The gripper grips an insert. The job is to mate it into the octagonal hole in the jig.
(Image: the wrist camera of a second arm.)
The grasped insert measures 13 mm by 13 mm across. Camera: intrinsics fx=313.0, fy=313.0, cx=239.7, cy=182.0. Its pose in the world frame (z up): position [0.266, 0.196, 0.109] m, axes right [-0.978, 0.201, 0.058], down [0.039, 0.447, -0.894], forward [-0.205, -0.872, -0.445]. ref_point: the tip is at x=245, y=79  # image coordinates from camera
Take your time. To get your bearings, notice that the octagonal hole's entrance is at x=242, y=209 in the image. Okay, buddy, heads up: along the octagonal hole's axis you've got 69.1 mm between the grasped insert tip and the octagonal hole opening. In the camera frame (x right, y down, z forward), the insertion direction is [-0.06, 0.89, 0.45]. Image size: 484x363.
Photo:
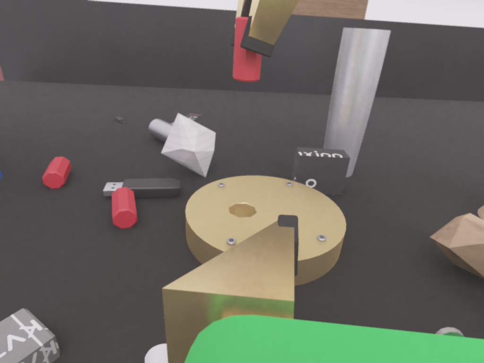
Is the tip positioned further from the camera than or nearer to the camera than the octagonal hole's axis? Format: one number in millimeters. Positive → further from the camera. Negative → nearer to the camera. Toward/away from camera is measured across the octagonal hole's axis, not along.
17
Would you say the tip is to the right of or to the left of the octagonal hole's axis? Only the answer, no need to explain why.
left
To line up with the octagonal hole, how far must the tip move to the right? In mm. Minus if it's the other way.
3
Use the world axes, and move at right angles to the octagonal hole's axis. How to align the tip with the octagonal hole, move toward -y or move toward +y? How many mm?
17 mm +y
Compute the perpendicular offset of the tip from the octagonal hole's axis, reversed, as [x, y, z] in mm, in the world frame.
[1.1, 16.9, 0.0]
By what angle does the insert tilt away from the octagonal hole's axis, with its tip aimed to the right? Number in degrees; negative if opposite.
0
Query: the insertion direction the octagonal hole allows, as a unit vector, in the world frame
[0.00, 0.00, -1.00]
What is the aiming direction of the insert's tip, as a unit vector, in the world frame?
[0.00, -0.03, -1.00]
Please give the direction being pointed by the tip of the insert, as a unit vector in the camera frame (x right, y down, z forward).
[-0.06, 0.88, 0.47]
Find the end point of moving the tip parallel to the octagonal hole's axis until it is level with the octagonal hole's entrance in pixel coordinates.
x=238, y=195
